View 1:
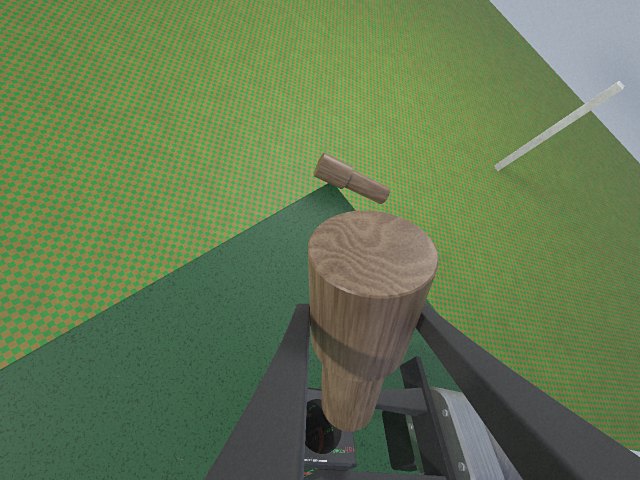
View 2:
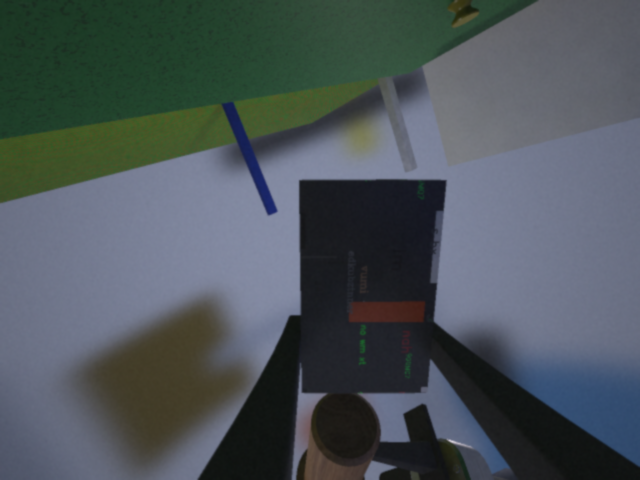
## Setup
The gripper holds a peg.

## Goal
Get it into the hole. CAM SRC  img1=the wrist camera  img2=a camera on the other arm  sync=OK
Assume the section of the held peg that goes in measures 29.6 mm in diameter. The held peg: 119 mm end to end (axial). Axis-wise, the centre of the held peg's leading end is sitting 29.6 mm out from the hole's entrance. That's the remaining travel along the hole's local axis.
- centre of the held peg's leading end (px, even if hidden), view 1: (347, 403)
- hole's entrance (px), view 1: (320, 425)
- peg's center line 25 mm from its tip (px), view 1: (350, 383)
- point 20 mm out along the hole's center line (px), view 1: (334, 415)
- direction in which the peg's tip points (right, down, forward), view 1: [0.01, 0.75, 0.66]
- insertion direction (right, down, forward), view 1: [-0.41, 0.66, 0.64]
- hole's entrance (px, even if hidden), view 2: (356, 354)
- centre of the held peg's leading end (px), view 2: (346, 422)
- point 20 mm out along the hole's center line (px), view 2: (355, 397)
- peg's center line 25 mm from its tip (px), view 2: (339, 445)
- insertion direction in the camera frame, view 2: [0.00, -0.98, -0.22]
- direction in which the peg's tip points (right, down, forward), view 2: [0.06, -0.80, -0.60]
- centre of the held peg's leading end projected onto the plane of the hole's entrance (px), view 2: (347, 359)
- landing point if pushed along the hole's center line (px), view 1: (324, 418)
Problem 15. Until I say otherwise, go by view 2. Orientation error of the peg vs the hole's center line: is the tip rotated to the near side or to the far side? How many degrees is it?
24 deg to the near side
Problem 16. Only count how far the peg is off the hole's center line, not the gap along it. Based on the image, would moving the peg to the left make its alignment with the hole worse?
Yes
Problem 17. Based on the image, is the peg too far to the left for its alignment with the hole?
Yes
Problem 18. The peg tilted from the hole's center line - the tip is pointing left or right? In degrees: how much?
7 deg right
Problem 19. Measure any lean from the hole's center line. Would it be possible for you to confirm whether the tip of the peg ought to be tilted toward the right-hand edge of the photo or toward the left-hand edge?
It ought to be tilted toward the left-hand edge.
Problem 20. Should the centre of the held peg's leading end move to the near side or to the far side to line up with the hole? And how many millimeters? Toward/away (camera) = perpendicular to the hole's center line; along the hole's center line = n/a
4.0 mm to the far side
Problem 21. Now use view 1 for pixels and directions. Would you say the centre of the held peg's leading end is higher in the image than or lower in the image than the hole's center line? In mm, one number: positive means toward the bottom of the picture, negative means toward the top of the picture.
-4.1
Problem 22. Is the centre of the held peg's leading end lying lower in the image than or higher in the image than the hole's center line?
higher
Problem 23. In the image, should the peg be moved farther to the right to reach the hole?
No
